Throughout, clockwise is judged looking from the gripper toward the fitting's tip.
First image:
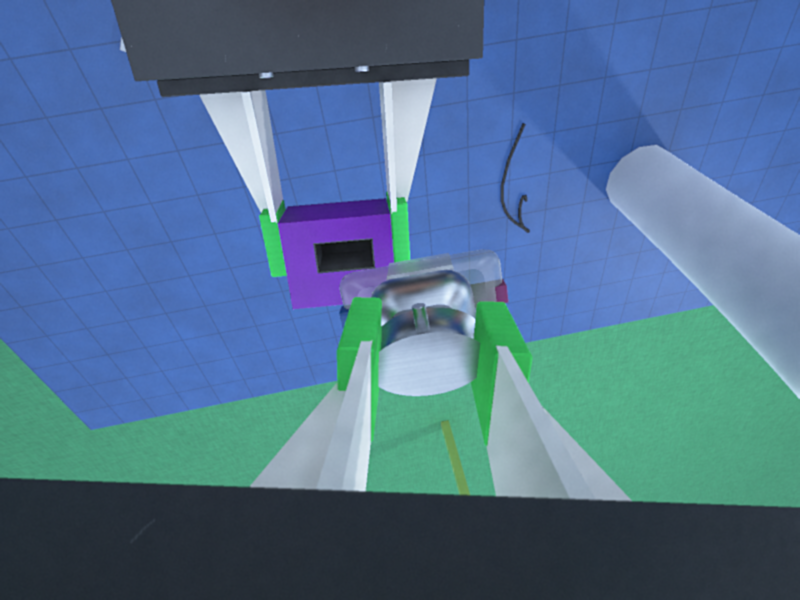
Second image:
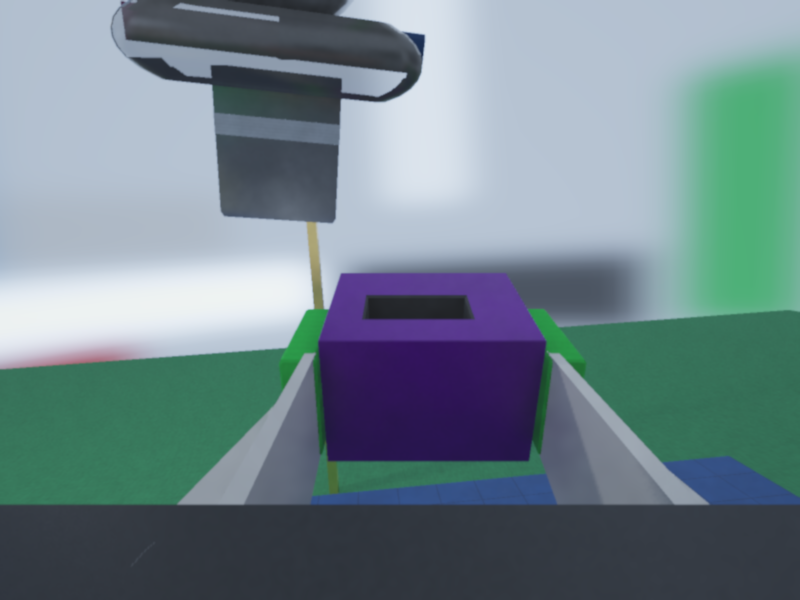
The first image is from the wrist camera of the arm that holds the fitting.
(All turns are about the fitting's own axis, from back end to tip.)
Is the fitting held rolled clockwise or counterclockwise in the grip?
Counterclockwise
